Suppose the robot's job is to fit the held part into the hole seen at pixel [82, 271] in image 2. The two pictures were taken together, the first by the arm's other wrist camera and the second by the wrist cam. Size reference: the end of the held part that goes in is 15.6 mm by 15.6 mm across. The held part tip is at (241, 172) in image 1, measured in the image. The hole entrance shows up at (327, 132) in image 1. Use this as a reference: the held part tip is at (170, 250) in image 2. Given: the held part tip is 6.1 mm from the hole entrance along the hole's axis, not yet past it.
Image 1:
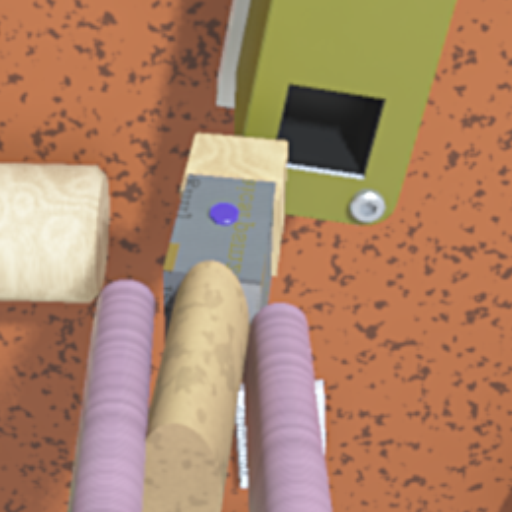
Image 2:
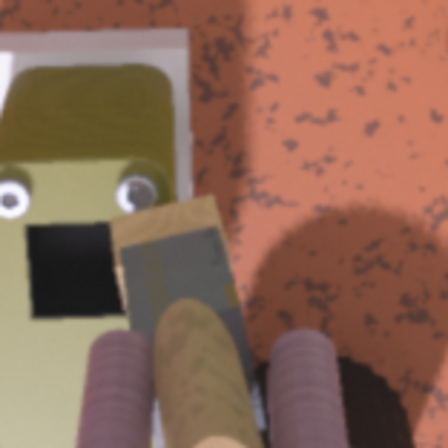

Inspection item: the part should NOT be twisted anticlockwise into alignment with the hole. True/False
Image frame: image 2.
True
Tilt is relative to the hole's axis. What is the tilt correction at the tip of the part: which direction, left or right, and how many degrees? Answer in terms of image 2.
Right, 6°
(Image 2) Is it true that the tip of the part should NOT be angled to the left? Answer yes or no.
yes
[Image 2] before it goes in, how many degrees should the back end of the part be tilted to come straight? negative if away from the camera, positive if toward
-4°
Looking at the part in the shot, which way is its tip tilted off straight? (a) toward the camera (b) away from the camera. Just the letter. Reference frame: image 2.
b
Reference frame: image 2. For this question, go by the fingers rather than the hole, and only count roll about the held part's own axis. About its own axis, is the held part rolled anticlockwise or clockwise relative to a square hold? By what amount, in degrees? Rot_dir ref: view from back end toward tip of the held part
11 degrees anticlockwise
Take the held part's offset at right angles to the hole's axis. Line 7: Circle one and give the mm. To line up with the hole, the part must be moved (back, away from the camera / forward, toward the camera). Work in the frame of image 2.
Back, away from the camera, 8.3 mm
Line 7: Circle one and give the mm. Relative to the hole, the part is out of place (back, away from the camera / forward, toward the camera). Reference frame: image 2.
Forward, toward the camera, 8.3 mm
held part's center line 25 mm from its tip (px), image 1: (221, 274)
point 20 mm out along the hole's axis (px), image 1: (335, 203)
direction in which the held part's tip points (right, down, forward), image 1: [0.14, -0.45, 0.88]
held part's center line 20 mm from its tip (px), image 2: (185, 319)
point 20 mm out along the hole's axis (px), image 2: (72, 347)
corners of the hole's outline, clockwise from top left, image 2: (26, 226), (133, 222), (137, 315), (32, 318)
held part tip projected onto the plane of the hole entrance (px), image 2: (171, 229)
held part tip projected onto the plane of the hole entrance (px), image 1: (241, 151)
